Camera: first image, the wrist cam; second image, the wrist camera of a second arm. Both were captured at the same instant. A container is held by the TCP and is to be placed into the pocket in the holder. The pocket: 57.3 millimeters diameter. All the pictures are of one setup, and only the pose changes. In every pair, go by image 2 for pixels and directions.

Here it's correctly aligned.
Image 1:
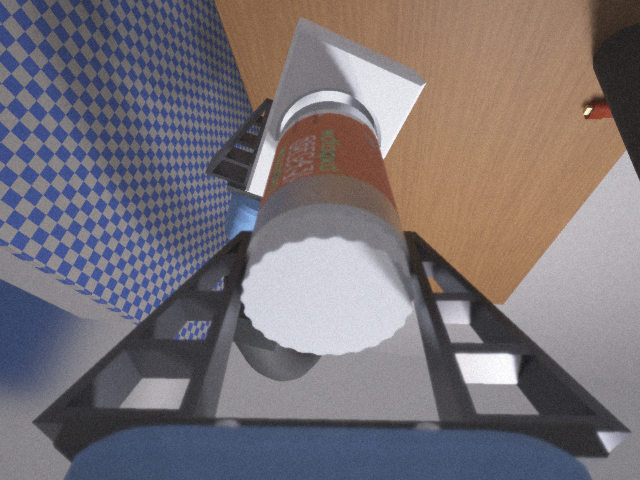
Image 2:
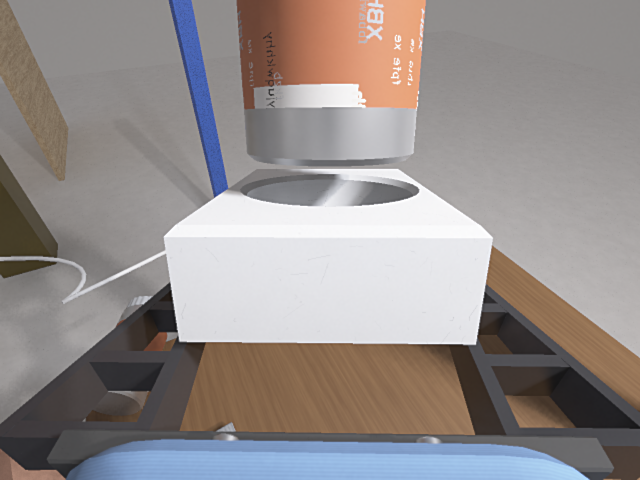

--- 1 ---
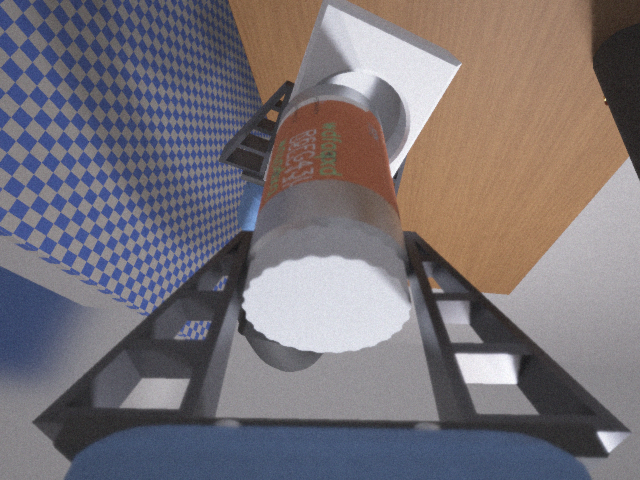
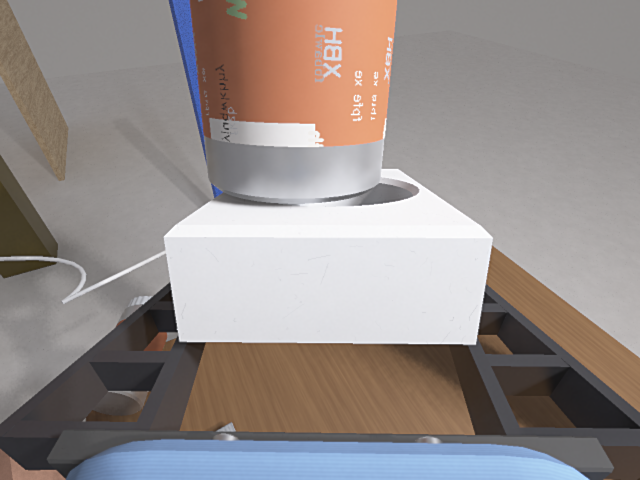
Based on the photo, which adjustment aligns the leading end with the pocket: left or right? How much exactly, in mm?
Right, 11.4 mm
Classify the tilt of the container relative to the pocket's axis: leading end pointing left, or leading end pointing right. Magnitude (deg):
Left, 1°
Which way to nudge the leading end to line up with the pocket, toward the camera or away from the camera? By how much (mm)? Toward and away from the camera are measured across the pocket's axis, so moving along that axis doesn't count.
Away, 5.7 mm
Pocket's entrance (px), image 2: (329, 186)
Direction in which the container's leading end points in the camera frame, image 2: [-0.02, 0.92, 0.40]
